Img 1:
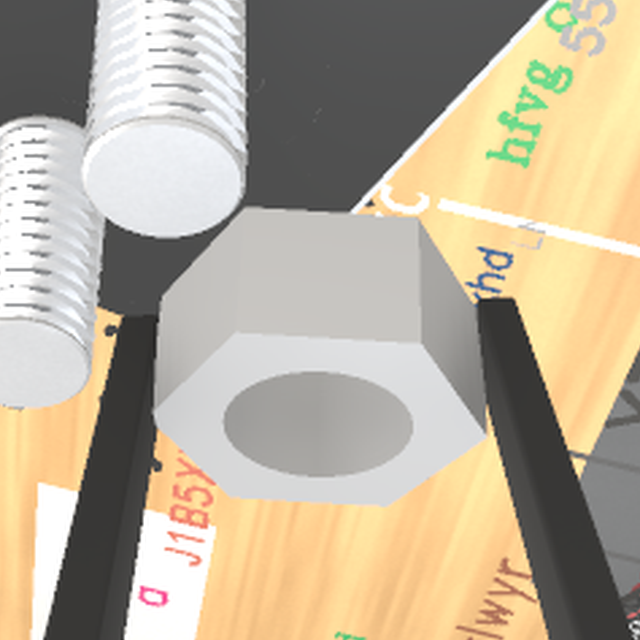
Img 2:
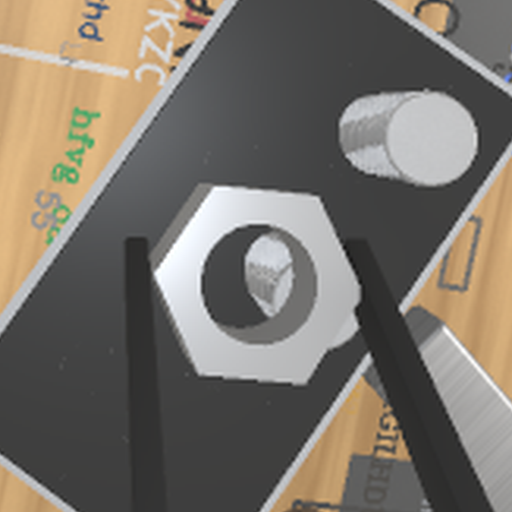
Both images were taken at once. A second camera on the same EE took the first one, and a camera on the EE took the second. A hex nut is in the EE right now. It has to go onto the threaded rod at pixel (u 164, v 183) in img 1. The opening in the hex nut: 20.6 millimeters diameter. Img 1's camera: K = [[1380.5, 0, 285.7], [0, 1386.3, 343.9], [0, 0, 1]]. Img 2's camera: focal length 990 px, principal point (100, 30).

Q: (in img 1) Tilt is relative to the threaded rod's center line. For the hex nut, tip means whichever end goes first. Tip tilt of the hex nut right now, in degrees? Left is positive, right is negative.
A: -4°
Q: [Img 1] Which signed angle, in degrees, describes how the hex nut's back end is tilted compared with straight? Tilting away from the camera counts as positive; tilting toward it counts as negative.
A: +3°
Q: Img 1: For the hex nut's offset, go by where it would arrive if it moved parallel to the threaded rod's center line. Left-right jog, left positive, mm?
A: 18.3 mm
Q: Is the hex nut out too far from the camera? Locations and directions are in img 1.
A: Yes
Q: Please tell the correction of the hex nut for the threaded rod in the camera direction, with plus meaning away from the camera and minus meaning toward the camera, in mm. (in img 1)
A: -6.7 mm
